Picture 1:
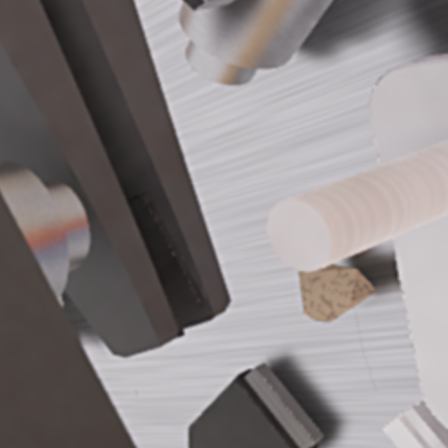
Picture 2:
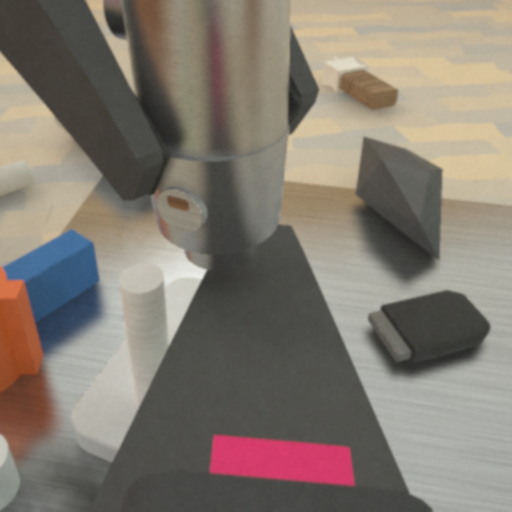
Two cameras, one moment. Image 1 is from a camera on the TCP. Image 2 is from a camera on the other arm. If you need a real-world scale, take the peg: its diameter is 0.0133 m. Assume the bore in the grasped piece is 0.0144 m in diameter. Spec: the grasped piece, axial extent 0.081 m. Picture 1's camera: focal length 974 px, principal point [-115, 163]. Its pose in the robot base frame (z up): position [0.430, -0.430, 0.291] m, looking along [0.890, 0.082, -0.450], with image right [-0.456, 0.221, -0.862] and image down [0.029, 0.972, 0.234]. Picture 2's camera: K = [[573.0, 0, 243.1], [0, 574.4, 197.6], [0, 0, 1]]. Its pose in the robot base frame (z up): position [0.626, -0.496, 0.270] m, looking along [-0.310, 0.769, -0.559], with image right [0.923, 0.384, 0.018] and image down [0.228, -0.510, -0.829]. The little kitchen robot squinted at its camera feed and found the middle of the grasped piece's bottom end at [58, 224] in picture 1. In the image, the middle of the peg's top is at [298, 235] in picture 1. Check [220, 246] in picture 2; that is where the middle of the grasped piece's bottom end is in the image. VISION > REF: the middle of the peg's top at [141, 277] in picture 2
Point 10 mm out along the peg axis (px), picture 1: [259, 250]
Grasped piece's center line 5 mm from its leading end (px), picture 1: [38, 230]
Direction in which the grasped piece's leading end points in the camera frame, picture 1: [0.86, -0.19, 0.48]
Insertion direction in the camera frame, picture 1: [0.86, -0.23, 0.45]
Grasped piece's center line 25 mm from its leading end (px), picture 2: [215, 159]
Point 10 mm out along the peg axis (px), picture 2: [138, 251]
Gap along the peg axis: 28 mm
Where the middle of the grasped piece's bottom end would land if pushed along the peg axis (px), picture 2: [221, 328]
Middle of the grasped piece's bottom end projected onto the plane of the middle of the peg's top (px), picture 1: [166, 188]

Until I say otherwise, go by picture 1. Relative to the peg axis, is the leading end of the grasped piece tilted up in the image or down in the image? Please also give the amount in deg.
2° down

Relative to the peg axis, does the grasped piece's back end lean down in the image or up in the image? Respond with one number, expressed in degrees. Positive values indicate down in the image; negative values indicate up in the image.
-2

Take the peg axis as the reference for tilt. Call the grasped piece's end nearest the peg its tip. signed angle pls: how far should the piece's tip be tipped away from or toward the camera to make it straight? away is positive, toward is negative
-2°

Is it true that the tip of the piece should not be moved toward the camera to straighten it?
No

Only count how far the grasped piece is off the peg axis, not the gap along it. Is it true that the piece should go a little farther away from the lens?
No

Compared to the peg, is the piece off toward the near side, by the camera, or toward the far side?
Toward the far side, 27 mm.
